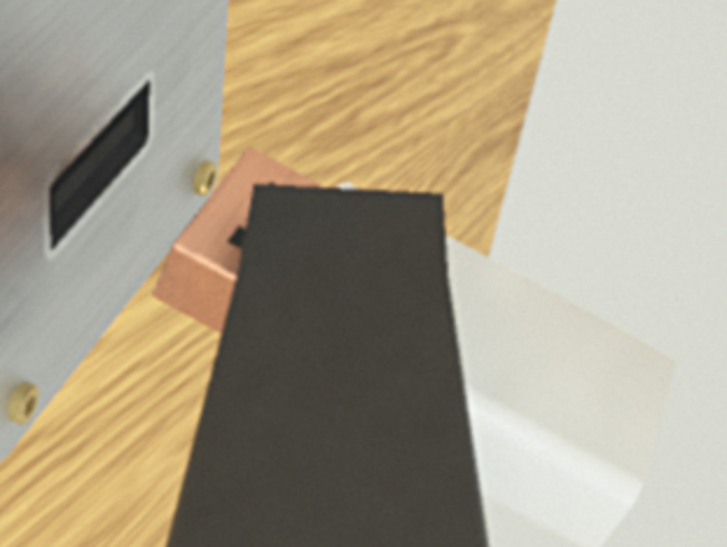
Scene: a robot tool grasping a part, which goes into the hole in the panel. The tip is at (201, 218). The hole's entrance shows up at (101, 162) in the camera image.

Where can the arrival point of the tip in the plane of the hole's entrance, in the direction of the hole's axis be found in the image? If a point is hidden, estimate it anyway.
(128, 195)
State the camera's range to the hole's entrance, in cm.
16.5 cm
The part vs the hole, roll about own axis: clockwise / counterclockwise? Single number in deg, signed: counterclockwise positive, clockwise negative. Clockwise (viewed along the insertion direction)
-4
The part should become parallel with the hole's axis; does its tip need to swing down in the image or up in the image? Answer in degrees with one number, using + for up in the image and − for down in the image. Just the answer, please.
-11
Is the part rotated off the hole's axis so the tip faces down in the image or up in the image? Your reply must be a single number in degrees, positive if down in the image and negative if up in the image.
-11
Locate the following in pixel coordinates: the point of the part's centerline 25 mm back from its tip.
(408, 330)
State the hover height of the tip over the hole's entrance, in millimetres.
8.7
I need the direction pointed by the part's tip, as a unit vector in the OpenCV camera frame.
[-0.88, -0.48, 0.08]
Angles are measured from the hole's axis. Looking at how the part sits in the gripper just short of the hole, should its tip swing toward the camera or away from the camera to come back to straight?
Its tip should swing 10° away from the camera.
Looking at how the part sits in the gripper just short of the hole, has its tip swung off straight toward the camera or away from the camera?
Its tip has swung 10° toward the camera.
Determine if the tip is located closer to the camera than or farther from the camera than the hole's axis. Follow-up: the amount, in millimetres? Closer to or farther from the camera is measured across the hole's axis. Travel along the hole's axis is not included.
10.3 mm farther
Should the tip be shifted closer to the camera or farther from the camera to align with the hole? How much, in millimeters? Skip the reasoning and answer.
10.3 mm closer
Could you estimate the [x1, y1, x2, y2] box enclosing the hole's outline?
[48, 76, 150, 253]
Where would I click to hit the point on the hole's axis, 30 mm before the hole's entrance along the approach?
(377, 247)
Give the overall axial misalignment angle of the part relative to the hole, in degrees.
15
